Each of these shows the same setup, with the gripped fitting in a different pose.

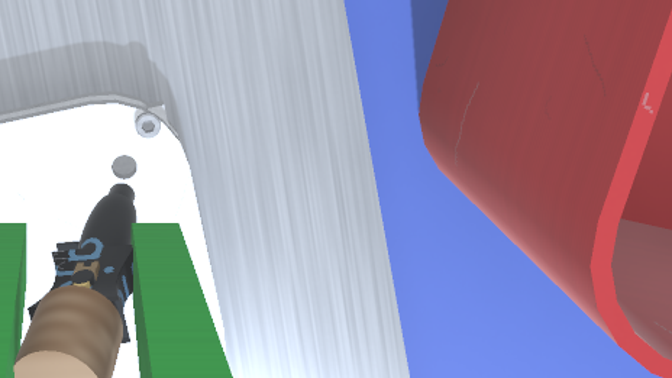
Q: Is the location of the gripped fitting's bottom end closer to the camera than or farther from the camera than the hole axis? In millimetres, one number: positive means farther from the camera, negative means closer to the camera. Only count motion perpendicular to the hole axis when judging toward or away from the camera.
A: -5.2

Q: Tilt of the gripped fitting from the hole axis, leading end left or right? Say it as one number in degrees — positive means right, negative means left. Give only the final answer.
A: 13

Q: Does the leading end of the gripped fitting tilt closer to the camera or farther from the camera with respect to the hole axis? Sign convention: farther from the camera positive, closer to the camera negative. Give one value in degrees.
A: -4

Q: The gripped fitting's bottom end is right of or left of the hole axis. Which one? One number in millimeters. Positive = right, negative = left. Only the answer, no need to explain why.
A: -0.9

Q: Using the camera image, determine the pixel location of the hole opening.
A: (124, 167)

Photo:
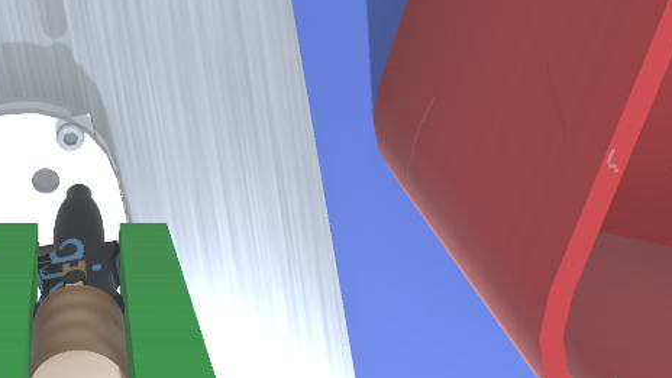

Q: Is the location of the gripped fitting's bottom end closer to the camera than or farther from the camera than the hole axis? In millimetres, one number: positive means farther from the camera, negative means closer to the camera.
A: -2.5

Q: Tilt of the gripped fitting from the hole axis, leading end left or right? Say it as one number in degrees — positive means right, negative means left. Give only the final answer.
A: 0

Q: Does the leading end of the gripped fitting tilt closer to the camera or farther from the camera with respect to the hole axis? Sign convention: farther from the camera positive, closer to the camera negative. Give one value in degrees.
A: 0

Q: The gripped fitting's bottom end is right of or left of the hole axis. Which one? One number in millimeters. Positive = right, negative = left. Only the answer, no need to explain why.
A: 5.1

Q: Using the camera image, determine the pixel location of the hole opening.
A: (45, 180)

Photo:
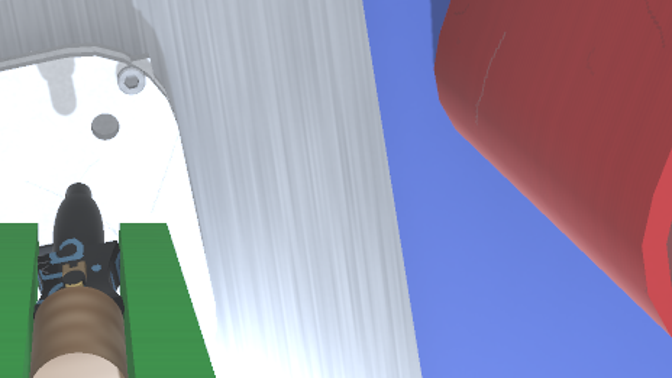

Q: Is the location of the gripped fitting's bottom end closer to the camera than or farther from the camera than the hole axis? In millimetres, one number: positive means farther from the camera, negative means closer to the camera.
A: 7.0

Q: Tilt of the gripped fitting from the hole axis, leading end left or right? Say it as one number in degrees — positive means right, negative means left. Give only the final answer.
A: 0

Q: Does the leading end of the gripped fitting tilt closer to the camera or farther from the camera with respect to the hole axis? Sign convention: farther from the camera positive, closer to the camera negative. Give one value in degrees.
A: -3

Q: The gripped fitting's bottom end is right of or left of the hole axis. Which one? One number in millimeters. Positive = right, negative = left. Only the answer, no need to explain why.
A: -4.4

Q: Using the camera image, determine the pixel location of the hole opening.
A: (105, 126)
